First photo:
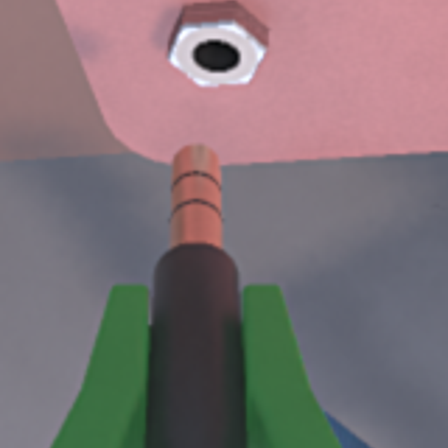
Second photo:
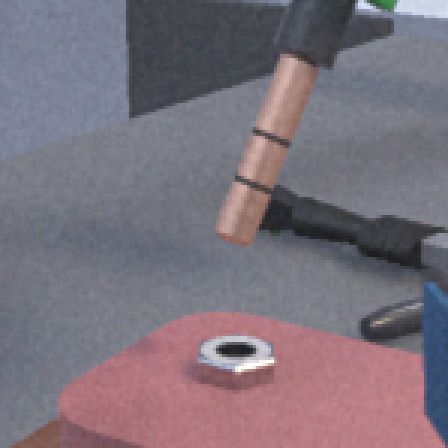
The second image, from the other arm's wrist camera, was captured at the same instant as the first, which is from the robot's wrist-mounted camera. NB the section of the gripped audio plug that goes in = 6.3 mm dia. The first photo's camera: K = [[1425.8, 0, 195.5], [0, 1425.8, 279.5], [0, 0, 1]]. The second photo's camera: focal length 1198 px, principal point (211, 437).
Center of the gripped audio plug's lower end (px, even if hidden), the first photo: (196, 162)
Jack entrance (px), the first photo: (216, 56)
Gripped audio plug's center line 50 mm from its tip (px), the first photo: (196, 380)
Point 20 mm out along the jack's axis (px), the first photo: (203, 170)
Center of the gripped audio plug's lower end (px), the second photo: (230, 241)
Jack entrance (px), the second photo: (236, 350)
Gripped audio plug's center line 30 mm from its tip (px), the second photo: (302, 57)
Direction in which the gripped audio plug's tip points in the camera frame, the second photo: [-0.36, 0.91, 0.20]
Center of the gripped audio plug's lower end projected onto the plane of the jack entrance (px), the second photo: (229, 348)
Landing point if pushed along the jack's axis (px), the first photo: (208, 57)
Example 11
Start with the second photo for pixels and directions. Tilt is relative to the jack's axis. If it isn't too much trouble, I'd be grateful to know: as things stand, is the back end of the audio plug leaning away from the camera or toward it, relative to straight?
Away
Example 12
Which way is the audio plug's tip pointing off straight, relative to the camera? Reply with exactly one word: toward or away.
toward
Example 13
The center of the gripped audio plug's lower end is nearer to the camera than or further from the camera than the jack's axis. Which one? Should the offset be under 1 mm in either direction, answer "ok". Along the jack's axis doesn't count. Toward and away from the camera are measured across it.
ok
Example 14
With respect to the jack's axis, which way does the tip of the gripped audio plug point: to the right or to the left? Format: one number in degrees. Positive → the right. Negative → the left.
-21
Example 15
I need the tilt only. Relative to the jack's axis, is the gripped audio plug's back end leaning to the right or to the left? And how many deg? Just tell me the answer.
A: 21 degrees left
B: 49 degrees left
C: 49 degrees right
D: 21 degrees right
D
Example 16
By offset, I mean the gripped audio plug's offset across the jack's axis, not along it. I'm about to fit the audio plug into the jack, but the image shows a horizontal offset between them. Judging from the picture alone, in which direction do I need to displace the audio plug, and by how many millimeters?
Right, 1.1 mm.
